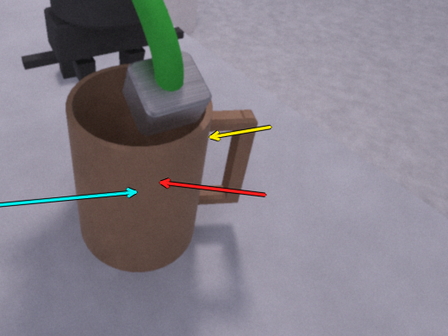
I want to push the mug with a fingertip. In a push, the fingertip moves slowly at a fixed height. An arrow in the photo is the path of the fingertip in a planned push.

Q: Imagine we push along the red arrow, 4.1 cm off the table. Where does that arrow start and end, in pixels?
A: From [264, 194] to [161, 182]

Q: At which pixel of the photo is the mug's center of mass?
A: [147, 174]

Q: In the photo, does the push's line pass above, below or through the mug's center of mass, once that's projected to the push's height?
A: Through it

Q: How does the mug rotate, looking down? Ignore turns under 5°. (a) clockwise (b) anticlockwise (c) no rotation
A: c
